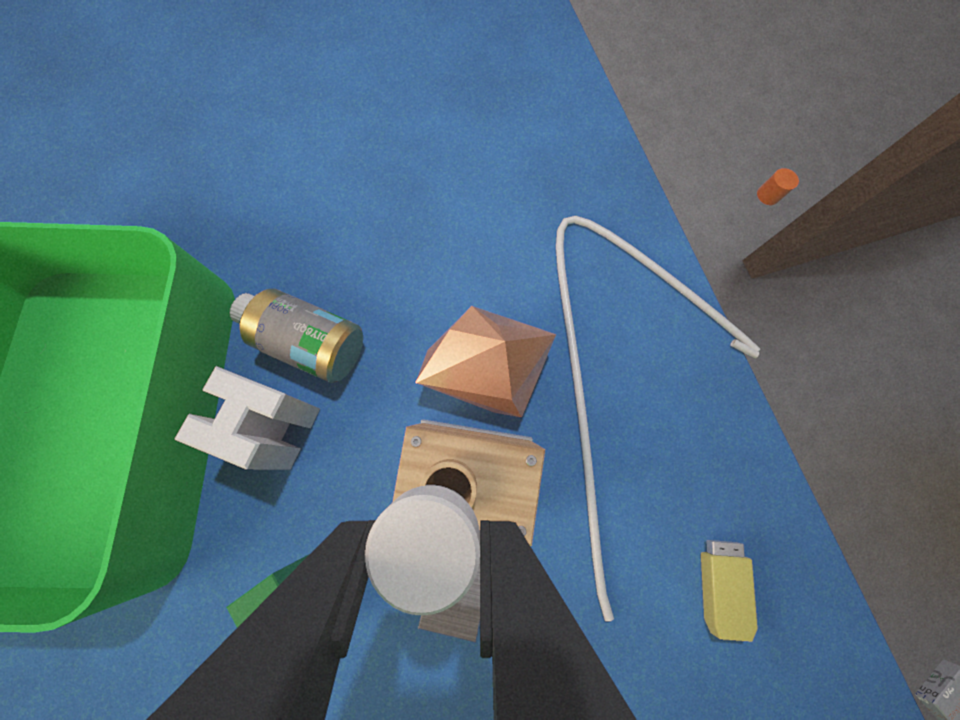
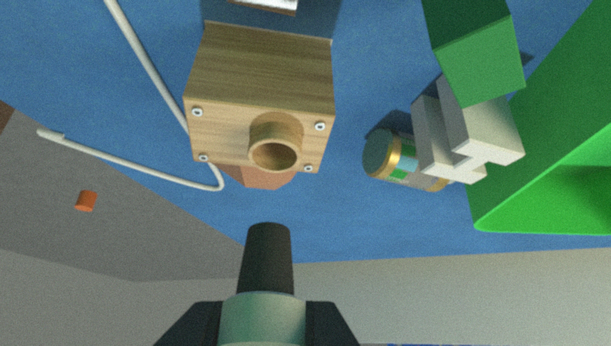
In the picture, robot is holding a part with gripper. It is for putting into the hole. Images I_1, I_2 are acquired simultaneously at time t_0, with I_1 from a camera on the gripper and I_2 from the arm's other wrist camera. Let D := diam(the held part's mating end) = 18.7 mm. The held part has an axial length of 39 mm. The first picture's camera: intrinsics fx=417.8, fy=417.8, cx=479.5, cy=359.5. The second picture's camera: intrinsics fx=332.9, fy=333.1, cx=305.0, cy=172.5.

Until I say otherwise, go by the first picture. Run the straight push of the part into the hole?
Yes. It's lined up and straight, so guide it straight in.
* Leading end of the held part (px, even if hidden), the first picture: [440, 512]
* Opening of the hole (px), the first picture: [447, 491]
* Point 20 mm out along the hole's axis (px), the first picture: [443, 502]
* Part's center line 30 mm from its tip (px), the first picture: [427, 542]
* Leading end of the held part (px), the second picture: [269, 231]
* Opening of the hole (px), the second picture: [274, 157]
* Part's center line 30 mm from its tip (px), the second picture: [263, 319]
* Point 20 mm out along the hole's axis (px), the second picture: [271, 197]
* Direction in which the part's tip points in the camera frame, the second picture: [-0.01, -0.81, 0.59]
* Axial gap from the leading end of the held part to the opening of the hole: 35 mm
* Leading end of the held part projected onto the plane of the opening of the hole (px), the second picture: [274, 157]
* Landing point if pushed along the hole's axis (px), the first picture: [448, 491]
